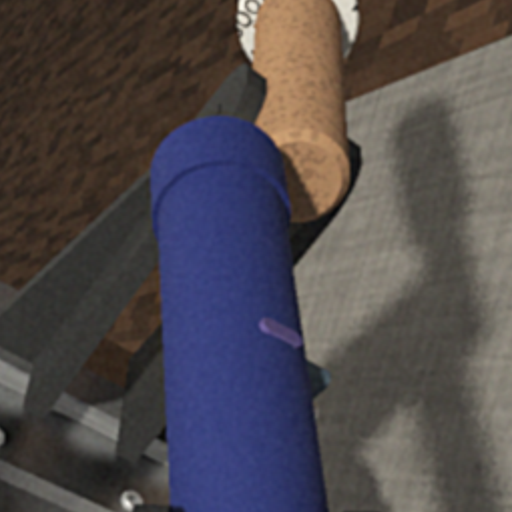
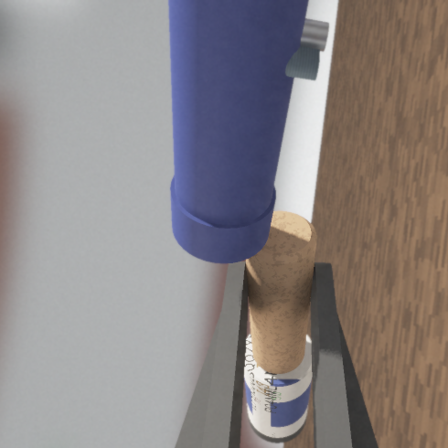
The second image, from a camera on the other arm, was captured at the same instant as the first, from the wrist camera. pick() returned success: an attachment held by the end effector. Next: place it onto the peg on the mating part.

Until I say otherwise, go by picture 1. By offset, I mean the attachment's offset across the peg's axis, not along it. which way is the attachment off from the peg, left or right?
left
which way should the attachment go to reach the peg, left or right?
right
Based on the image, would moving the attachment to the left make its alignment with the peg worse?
Yes
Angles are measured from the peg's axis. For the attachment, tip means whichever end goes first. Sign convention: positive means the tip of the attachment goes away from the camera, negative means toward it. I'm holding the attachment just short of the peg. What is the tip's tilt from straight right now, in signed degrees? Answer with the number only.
-5.3
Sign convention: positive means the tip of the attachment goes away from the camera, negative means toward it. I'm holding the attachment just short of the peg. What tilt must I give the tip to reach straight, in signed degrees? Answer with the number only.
5.3
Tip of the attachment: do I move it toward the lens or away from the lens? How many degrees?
Away from the lens, 5.3°
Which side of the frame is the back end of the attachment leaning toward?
Right
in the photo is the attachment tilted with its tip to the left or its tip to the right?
left
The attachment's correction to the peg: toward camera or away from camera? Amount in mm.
Away from camera, 4 mm.
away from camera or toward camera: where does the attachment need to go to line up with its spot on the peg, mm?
away from camera, 4 mm
